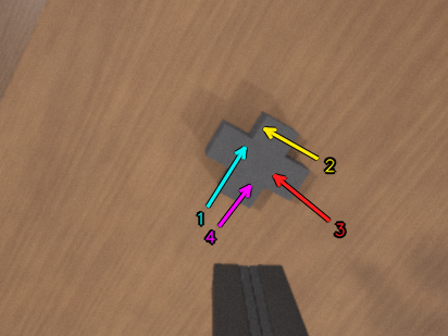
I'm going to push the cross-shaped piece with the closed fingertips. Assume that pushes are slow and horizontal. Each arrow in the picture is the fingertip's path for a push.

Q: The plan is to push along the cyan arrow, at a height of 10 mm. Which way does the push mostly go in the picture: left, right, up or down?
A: up

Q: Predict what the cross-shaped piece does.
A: It slides, and turns clockwise by about 25° (seen from above).
